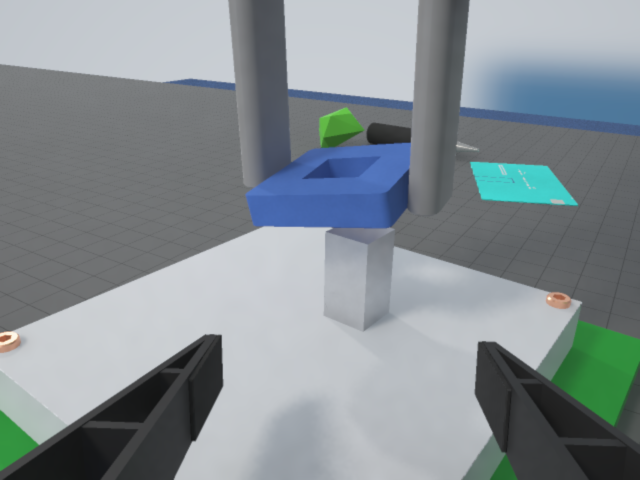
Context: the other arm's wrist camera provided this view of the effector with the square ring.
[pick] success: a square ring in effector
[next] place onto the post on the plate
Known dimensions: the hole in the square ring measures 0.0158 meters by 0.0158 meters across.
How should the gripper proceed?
Swing the square ring's rear end 11.6° right, pivoting on its bottom. Turn it 11.2° clockwise, as seen from its rear end. Shift the square ring 4 mm right and 2 mm to the near side. Then guide it straight on.
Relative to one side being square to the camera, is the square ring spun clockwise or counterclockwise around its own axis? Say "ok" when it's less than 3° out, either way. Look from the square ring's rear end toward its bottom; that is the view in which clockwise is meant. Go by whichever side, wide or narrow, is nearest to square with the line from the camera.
Clockwise
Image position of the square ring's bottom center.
[347, 197]
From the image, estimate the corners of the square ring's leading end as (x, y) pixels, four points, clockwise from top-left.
[250, 226], [316, 175], [437, 171], [391, 229]
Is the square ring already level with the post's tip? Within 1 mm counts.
No
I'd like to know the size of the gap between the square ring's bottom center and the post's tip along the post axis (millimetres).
8
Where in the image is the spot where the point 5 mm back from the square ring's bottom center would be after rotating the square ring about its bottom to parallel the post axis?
[348, 179]
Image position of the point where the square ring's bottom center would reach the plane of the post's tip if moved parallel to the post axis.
[346, 226]
